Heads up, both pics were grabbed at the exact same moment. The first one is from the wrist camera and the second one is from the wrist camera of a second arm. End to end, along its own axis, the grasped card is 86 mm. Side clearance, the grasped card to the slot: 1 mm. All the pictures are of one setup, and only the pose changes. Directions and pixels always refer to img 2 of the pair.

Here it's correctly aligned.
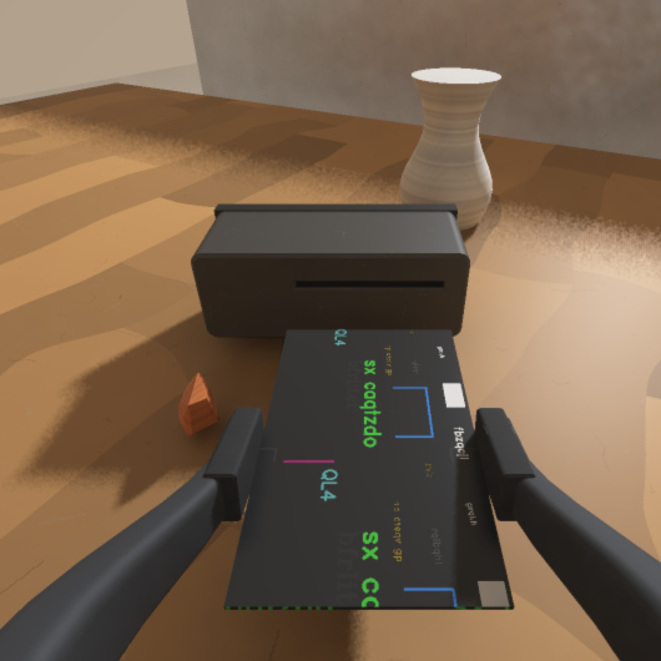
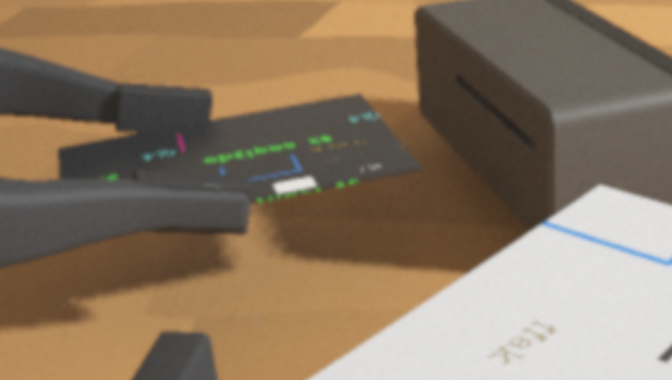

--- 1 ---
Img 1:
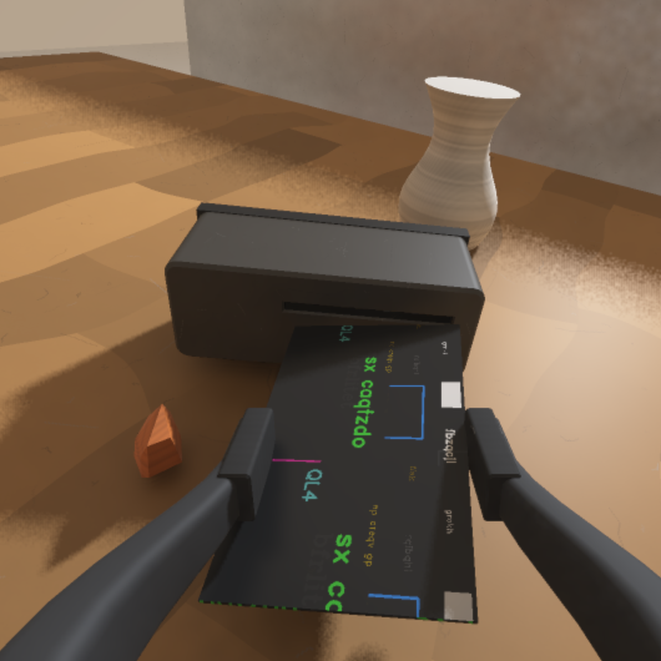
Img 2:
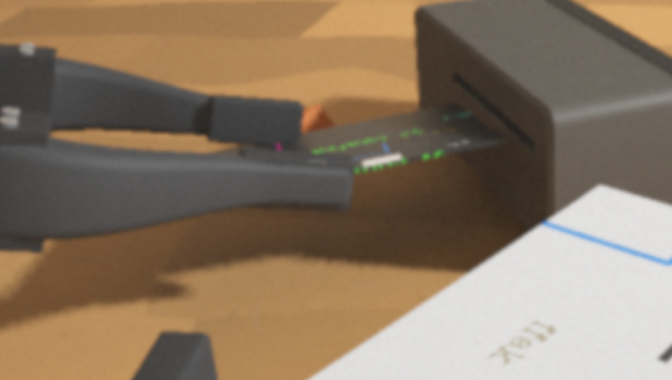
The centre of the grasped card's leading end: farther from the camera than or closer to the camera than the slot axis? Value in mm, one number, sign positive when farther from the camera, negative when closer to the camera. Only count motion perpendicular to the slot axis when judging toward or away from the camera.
-1.6
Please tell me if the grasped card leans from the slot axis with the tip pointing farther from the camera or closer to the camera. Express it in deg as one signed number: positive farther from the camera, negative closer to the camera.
-7
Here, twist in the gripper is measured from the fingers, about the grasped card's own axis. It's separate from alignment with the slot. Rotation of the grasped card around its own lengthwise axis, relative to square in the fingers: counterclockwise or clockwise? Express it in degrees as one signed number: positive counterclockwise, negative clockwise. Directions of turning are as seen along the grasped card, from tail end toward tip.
6
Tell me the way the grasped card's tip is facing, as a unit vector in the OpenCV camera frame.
[0.94, -0.20, 0.29]

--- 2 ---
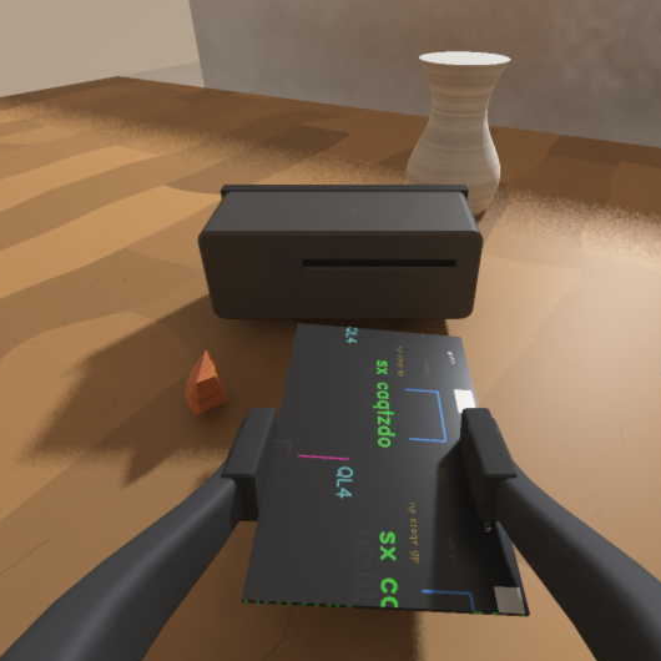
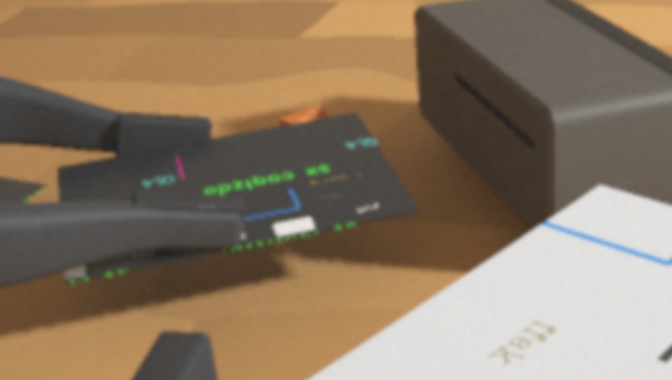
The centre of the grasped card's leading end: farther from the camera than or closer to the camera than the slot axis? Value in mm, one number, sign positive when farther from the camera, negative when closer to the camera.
3.7
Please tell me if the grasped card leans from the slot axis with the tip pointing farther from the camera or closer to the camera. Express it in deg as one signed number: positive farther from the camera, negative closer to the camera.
0
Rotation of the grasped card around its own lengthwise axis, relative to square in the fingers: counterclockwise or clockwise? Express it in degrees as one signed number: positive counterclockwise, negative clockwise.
-6
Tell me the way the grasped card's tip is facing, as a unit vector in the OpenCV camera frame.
[0.90, -0.18, 0.40]

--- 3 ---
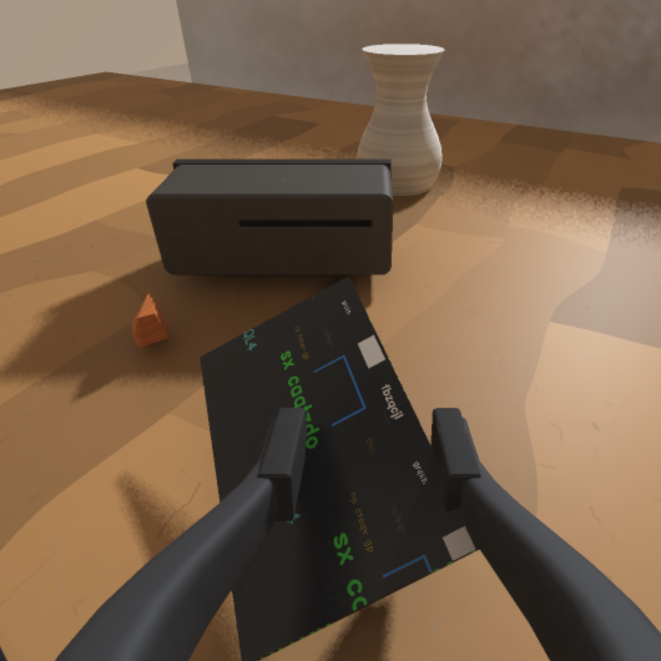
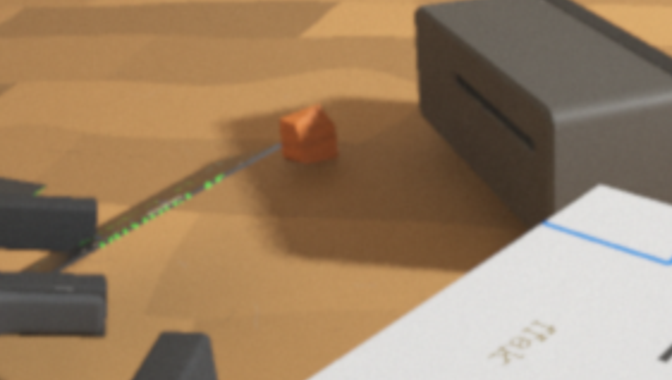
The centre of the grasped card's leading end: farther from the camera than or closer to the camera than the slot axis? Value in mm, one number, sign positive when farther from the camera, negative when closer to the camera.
2.9
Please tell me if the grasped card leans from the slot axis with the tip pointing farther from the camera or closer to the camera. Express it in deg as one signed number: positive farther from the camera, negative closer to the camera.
14
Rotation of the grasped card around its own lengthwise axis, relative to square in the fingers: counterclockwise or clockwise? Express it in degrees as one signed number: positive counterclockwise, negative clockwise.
21
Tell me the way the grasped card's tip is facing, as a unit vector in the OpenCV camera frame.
[0.69, -0.45, 0.57]
